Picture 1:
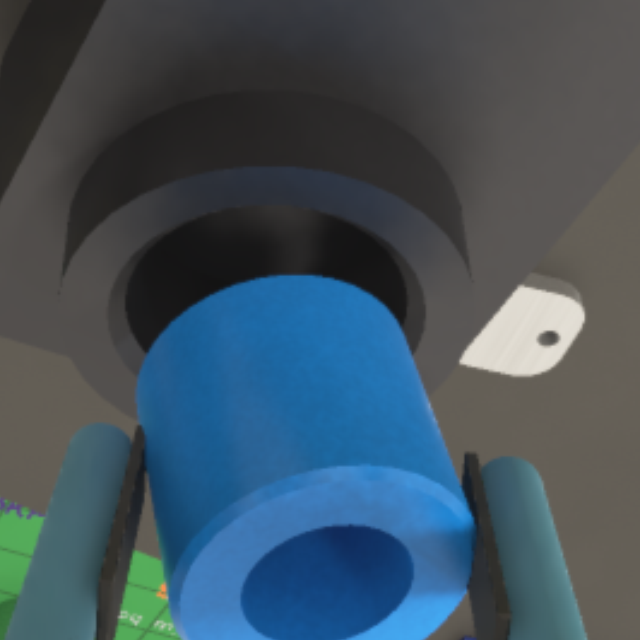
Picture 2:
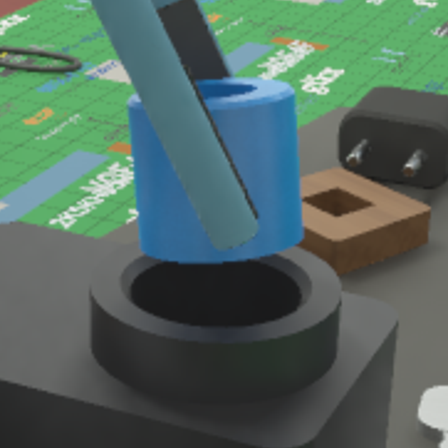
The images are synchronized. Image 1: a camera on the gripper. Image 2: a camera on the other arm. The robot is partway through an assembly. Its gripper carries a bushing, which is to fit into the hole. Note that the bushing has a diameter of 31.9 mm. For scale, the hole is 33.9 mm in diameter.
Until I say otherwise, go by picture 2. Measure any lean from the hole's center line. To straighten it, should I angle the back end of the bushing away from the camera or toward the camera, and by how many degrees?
Toward the camera, 9.8 degrees
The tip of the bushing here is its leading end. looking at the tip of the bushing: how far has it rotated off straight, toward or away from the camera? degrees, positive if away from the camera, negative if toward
-9.8°
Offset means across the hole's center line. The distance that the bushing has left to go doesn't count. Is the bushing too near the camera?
No
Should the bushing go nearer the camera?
Yes
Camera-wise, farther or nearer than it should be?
Farther
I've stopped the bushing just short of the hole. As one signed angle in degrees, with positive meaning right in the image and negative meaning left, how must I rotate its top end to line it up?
6.3°
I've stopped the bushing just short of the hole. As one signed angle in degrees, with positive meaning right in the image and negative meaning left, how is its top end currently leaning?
-6.3°
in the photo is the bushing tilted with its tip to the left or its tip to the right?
right
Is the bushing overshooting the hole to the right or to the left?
right
